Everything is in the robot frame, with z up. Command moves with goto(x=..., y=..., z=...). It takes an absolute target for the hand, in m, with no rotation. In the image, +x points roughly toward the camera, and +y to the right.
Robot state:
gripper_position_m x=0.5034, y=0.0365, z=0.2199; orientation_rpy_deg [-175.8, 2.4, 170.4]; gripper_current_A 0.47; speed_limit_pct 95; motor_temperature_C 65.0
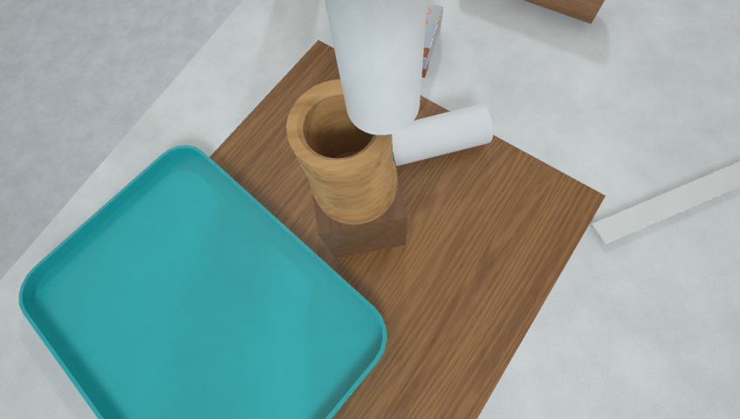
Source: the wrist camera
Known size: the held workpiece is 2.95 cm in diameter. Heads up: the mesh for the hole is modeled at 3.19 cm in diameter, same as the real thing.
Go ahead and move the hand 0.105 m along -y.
goto(x=0.5034, y=-0.0685, z=0.2199)

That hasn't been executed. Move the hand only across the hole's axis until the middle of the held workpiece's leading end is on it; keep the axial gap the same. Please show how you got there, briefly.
Now at x=0.5034, y=0.0365, z=0.2199
Move by x=-0.0009, y=-0.0194, z=0.0000
x: 0.5034 - 0.0009 = 0.5025
y: 0.0365 - 0.0194 = 0.0171
z: 0.2199 + 0.0000 = 0.2199
Answer: goto(x=0.5025, y=0.0171, z=0.2199)
